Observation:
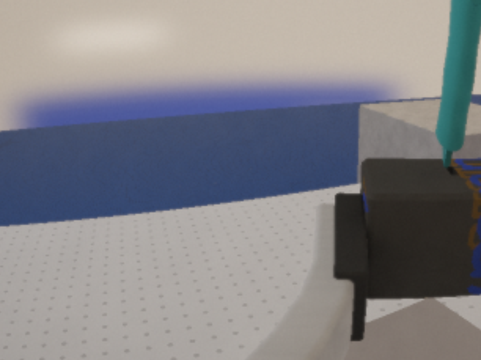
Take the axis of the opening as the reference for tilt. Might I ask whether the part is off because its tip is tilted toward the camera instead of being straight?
No
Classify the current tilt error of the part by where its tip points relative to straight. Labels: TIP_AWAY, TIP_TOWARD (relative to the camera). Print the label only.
TIP_AWAY
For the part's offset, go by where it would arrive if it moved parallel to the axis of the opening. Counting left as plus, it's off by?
1.6 mm
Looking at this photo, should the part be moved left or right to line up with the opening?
It should be moved right.
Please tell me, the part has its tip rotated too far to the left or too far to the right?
Too far to the left.
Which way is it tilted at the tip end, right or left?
left
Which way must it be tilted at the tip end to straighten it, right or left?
right
